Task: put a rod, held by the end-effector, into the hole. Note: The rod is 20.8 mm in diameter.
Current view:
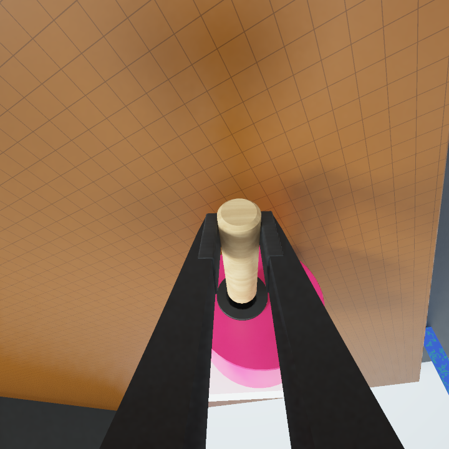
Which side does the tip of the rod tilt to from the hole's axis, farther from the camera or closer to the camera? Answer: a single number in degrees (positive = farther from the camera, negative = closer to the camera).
3
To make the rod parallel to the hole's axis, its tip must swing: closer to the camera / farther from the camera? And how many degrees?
3 degrees closer
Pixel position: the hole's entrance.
(242,294)
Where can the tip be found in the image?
(241,290)
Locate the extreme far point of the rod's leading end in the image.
(241,279)
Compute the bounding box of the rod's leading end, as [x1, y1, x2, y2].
[230, 279, 253, 301]
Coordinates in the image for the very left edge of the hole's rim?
(227,294)
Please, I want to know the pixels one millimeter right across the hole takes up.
1.4
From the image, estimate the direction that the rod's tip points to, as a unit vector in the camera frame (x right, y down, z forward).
[0.05, 0.63, 0.77]
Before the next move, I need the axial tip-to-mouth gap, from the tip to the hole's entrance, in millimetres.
6.1
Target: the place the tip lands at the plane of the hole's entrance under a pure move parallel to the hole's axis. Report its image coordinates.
(242,294)
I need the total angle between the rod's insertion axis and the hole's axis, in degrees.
3
